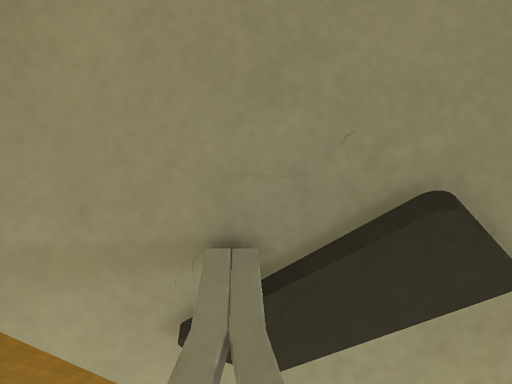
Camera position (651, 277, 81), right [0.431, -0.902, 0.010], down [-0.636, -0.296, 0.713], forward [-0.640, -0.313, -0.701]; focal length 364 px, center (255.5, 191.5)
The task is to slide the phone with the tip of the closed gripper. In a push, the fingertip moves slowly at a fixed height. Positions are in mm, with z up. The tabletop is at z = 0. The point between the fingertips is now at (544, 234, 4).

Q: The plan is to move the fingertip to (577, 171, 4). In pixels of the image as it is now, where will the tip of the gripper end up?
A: (425, 255)

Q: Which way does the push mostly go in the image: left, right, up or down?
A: right

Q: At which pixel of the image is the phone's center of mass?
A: (328, 309)

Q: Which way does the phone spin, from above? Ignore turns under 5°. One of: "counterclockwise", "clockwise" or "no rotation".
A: clockwise
